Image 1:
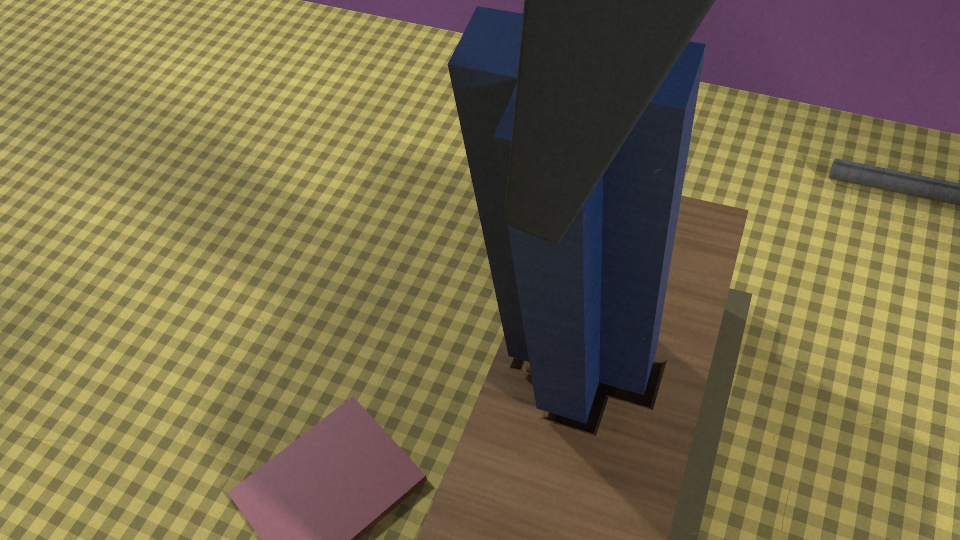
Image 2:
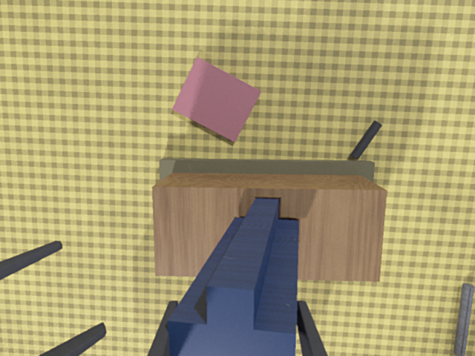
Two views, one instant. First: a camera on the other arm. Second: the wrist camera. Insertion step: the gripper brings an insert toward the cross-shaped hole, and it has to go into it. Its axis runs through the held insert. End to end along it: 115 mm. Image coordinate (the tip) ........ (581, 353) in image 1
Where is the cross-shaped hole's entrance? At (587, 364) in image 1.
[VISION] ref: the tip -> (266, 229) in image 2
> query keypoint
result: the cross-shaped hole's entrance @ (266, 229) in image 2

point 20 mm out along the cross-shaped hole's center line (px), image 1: (590, 325)
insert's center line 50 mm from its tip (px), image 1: (579, 262)
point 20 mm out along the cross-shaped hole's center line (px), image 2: (268, 240)
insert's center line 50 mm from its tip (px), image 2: (256, 262)
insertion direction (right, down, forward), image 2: [0.05, -0.17, 0.98]
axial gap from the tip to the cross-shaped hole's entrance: 0.006 m
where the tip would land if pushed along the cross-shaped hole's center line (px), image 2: (266, 226)
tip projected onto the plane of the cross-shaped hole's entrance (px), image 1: (581, 364)

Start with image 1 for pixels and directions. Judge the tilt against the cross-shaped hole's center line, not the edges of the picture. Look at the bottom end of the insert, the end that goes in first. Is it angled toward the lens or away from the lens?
away

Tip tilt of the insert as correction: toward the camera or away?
As correction, the tip should be tilted 7° toward the camera.

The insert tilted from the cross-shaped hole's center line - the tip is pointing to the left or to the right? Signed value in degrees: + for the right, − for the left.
2

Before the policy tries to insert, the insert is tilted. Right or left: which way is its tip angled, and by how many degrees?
Right, 2 degrees

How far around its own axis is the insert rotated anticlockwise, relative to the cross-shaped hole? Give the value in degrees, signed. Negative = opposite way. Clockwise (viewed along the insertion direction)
0

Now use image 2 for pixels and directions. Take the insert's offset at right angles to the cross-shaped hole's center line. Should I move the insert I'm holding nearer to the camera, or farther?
I should move it farther.

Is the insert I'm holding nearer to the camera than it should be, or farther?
It's nearer than it should be.
